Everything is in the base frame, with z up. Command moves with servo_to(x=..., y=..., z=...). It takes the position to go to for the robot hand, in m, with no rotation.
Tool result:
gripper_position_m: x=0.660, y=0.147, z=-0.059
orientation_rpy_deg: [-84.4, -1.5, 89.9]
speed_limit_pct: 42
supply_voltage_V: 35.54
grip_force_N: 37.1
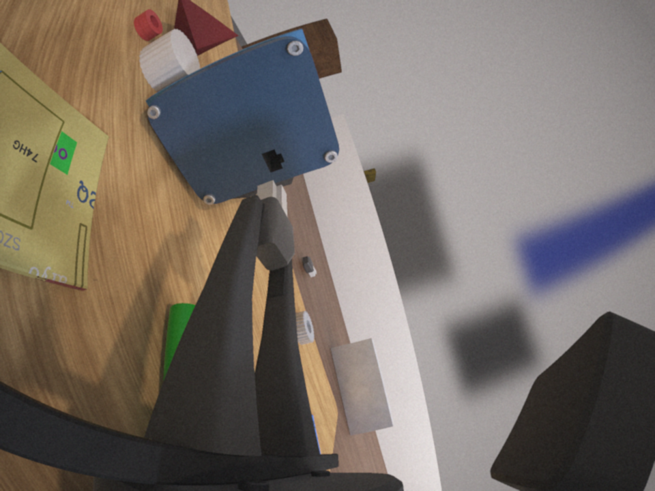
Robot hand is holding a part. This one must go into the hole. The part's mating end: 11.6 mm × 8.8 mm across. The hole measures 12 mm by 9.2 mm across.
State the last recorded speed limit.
42%
